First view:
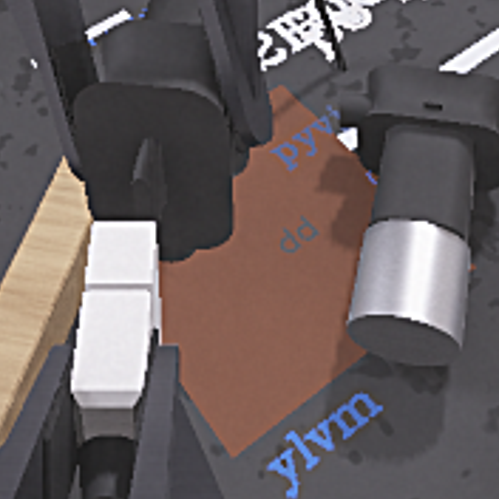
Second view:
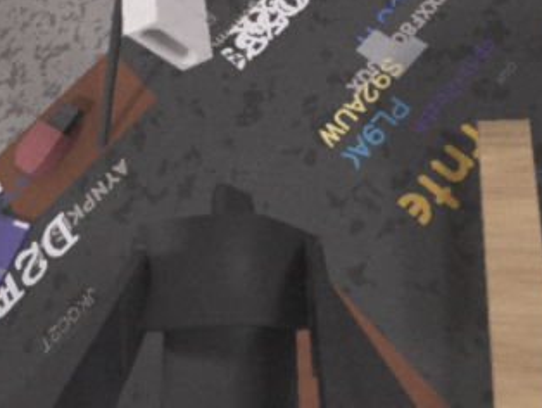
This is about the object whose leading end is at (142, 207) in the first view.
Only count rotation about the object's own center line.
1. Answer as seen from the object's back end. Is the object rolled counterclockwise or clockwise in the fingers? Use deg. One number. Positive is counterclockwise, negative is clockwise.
+22.5

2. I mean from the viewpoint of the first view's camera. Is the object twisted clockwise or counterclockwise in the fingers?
clockwise

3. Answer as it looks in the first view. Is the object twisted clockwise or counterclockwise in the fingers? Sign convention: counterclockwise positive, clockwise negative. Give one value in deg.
-22.5
